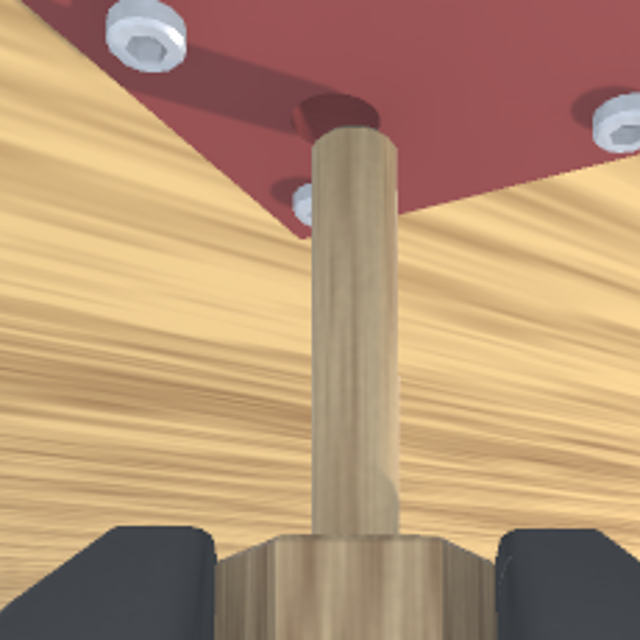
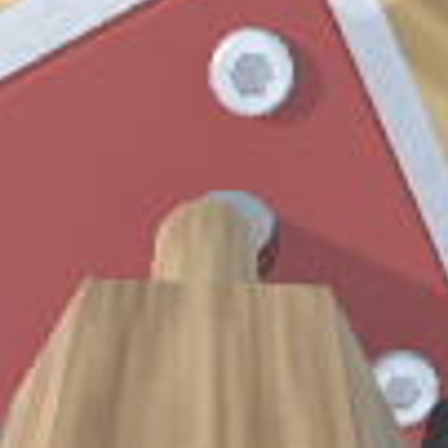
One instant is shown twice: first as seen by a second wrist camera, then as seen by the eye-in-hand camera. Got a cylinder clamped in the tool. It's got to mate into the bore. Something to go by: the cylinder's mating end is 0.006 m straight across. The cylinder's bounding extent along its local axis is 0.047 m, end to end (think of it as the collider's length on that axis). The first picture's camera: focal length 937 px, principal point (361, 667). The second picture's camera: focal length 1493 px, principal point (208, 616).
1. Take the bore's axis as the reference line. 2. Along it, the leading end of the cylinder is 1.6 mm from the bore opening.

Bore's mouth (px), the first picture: (335, 122)
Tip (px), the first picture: (354, 147)
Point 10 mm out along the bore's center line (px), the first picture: (334, 264)
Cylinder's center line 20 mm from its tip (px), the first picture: (355, 429)
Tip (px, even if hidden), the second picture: (206, 246)
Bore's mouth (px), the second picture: (227, 242)
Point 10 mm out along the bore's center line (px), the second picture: (230, 293)
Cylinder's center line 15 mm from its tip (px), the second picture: (203, 342)
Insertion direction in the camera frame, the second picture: [0.00, -0.50, 0.87]
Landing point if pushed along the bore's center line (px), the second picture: (206, 238)
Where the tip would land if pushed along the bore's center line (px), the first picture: (354, 124)
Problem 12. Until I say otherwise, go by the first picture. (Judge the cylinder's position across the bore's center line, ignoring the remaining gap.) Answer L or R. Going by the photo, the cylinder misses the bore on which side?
R
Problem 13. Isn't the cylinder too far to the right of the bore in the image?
Yes
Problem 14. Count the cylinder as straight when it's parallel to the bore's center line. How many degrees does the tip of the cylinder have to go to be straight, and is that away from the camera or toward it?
3°, toward the camera
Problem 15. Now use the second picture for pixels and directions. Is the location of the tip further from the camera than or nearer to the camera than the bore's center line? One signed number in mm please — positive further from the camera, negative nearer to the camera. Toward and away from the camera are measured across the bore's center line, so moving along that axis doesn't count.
-0.3
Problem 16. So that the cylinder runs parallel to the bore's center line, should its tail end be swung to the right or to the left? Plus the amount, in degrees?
1° right
